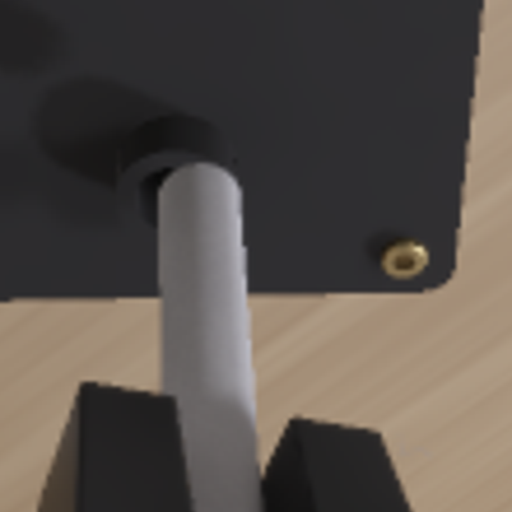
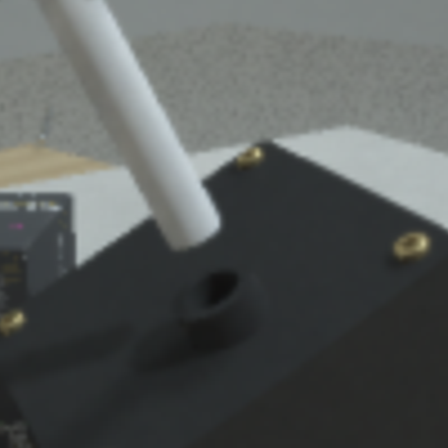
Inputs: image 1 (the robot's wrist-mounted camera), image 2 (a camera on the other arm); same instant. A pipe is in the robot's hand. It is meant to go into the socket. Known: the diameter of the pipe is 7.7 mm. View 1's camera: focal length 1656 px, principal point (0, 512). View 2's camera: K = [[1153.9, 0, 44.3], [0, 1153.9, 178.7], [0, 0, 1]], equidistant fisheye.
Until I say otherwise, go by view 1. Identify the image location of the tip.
(198, 198)
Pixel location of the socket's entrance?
(174, 199)
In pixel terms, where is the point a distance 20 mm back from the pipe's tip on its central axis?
(204, 328)
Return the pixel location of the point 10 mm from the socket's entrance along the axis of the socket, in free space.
(170, 266)
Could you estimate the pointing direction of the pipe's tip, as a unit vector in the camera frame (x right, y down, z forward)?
[0.06, -0.70, 0.71]
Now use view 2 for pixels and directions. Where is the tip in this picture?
(195, 233)
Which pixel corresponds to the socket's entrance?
(212, 289)
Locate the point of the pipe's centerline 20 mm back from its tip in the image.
(126, 106)
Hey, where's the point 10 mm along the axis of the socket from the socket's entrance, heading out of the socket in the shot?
(177, 231)
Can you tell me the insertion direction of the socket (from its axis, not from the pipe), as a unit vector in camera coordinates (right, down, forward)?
[0.51, 0.79, 0.33]
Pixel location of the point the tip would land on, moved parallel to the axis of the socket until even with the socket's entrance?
(214, 267)
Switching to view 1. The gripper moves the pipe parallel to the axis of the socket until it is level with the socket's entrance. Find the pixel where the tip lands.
(200, 159)
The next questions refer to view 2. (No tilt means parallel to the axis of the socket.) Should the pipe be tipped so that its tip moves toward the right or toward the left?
Its tip should move toward the right.
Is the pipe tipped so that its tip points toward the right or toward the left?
Its tip points toward the left.
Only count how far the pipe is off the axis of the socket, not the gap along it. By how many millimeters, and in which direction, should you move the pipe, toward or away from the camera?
5.3 mm toward the camera
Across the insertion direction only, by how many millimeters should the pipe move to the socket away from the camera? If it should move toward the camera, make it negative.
-5.3 mm
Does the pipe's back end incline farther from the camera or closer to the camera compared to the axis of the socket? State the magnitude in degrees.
5 degrees farther
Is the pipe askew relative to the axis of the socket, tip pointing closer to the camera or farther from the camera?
closer
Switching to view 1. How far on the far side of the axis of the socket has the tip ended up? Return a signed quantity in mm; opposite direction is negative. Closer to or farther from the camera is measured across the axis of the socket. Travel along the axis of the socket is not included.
-5.1
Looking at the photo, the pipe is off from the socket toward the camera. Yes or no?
Yes
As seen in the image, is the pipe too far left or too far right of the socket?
Too far right
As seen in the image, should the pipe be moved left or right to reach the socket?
Left
